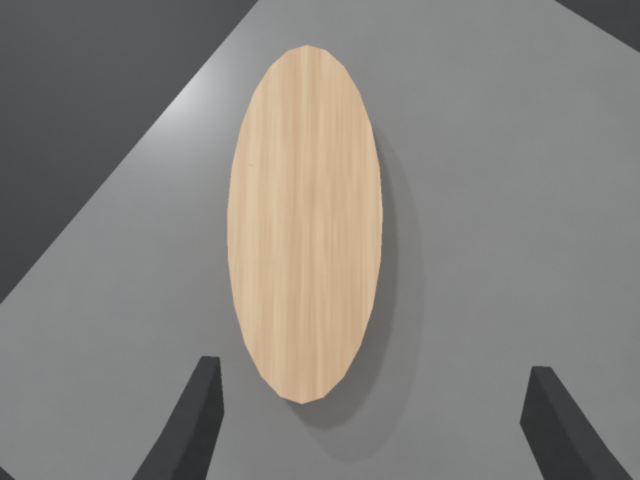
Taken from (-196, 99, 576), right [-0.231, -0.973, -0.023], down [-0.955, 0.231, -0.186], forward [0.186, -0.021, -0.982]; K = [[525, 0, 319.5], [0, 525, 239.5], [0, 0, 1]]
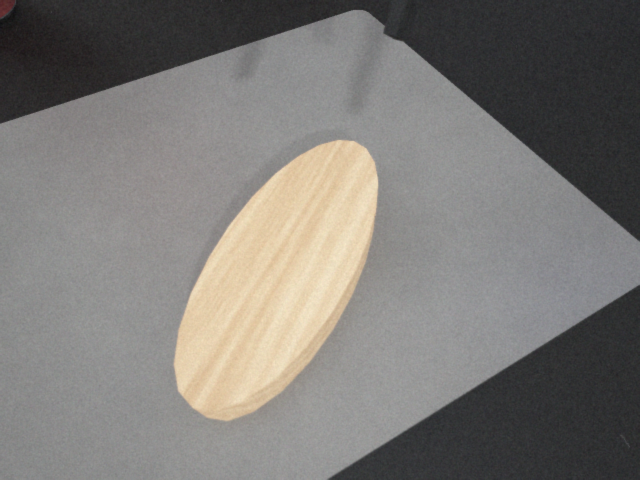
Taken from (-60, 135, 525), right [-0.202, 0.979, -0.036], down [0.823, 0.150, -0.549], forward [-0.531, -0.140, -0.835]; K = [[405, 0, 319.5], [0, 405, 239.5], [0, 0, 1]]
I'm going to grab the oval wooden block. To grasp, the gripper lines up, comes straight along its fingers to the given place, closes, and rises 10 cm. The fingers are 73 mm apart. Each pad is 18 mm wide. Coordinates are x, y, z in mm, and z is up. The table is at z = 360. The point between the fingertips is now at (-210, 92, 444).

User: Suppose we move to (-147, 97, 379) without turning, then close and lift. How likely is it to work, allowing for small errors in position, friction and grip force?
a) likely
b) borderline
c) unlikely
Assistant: a

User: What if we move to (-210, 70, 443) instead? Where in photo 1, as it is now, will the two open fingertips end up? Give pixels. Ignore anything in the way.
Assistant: (312, 364) and (614, 373)

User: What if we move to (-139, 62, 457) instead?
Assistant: (276, 71) and (578, 76)

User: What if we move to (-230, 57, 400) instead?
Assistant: (371, 411) and (602, 418)
